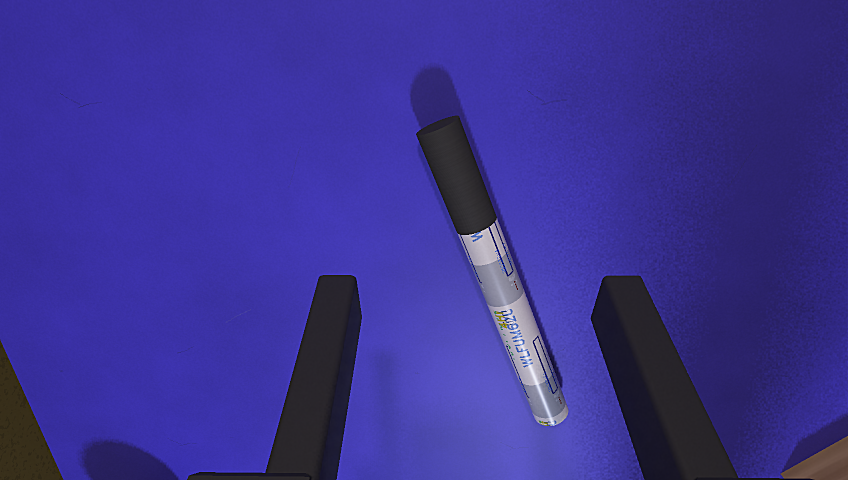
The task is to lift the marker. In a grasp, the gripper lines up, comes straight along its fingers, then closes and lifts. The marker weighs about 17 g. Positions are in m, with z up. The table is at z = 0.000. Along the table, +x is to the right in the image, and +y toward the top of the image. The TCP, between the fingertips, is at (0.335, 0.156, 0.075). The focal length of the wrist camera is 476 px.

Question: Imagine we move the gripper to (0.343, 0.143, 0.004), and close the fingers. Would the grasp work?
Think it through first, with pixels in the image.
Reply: Open fingertips: (407, 230) and (554, 230)
Their height above the table: 0.004 m
Way in: clear.
The fingers overlap it by 0.014 m from their tips.
Width at the pads: 0.022 m
Once gripped, the pads press on it head-on.
Weight: about 17 g
Center of mass: (501, 287)
The pads can hold that.
Answer: Yes

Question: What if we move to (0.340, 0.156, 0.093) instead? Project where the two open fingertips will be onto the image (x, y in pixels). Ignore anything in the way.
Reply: (368, 338) and (642, 339)

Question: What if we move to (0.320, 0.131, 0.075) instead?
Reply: (306, 376) and (520, 377)

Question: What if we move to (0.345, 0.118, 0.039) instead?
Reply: (407, 338) and (573, 338)

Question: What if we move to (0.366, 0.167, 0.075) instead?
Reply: (487, 258) and (733, 257)
